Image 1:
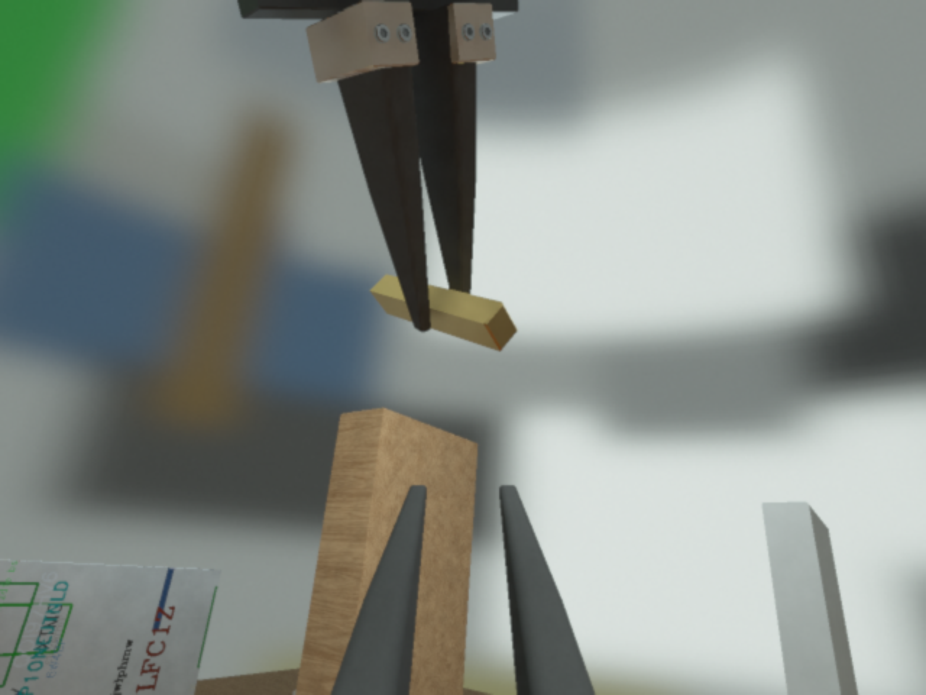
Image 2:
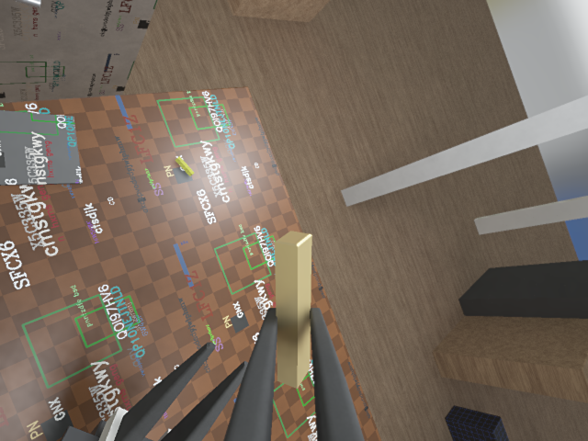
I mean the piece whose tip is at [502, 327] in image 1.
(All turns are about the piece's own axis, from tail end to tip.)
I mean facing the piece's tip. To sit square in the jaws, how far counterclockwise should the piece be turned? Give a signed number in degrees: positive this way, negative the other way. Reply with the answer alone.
-26

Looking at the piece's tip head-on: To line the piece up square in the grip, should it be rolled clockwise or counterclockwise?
Clockwise

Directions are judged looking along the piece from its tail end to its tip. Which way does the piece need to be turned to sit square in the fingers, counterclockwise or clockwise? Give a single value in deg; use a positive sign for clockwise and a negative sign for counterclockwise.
-26
